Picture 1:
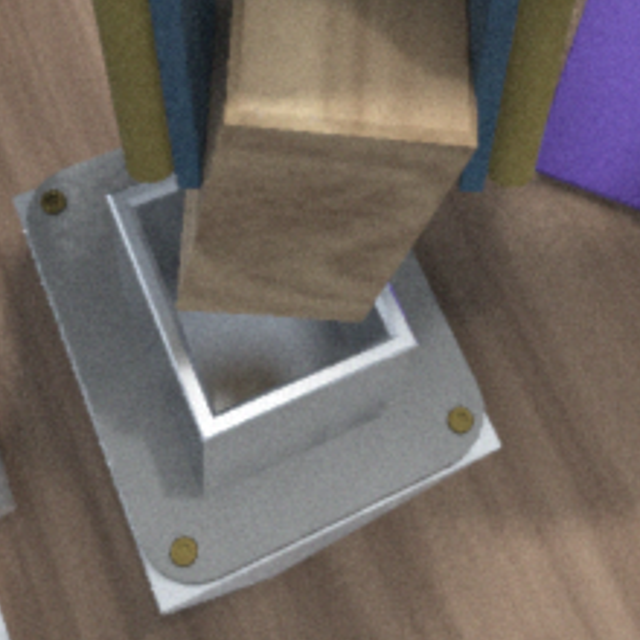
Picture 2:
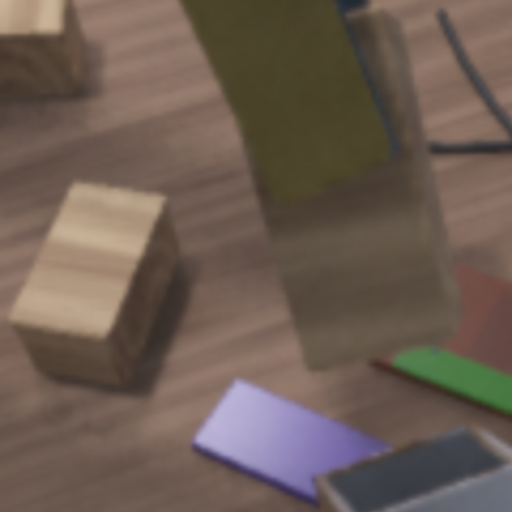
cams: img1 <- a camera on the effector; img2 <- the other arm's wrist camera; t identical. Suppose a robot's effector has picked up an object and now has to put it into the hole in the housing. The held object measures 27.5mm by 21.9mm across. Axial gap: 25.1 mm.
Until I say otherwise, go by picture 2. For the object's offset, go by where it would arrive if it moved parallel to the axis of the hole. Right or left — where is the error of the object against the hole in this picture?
Right
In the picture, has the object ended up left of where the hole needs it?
No
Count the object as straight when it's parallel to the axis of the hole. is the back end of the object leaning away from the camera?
yes
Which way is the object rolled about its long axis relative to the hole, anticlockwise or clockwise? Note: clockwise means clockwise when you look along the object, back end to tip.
clockwise
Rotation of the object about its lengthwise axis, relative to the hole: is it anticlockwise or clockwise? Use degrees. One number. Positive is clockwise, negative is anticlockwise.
26
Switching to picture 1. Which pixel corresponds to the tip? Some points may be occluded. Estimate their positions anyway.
(274, 208)
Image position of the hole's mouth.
(260, 268)
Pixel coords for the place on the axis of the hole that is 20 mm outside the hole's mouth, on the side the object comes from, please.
(267, 217)
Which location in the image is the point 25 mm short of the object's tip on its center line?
(307, 123)
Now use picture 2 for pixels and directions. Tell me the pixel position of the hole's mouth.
(415, 469)
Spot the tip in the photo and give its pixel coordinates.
(389, 346)
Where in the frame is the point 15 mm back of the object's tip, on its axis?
(369, 264)
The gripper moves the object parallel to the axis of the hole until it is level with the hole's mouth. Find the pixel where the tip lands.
(419, 467)
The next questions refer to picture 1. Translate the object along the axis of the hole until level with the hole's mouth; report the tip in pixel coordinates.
(265, 273)
